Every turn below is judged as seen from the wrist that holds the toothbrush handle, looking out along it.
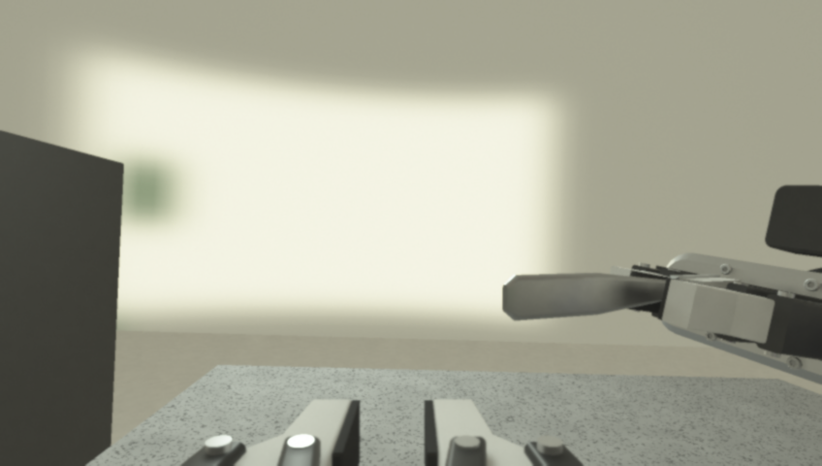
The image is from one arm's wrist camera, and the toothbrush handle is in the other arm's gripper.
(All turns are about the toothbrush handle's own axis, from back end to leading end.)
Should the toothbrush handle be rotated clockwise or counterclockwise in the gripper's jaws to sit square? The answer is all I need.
Counterclockwise
